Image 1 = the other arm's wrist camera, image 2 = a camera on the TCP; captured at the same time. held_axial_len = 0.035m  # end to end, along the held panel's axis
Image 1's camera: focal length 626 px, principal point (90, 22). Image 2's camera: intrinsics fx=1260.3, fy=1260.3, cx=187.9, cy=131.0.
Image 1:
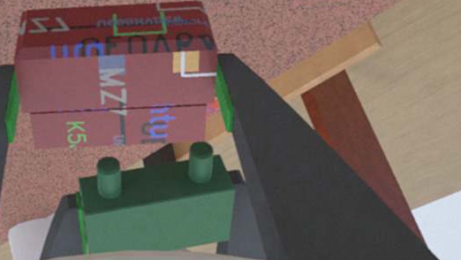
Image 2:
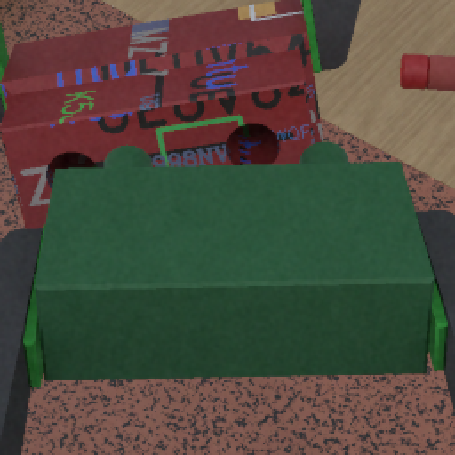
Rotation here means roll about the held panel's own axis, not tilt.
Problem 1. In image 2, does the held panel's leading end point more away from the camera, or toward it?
away
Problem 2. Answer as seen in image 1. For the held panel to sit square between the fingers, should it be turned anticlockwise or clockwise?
clockwise
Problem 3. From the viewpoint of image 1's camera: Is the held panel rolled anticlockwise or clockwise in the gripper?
anticlockwise
